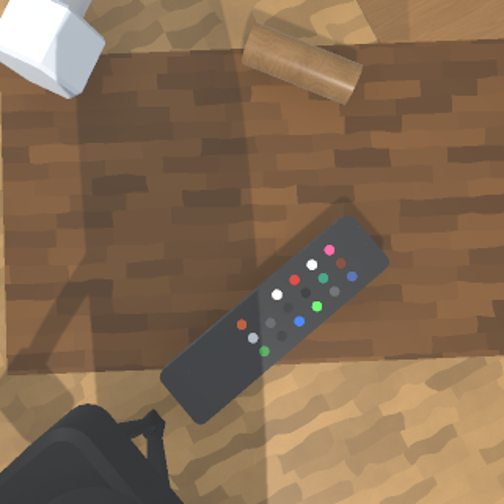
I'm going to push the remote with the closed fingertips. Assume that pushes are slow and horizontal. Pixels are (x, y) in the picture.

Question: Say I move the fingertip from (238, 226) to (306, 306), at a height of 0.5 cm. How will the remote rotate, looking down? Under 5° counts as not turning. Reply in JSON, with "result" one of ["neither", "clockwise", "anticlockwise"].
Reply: {"result": "clockwise"}
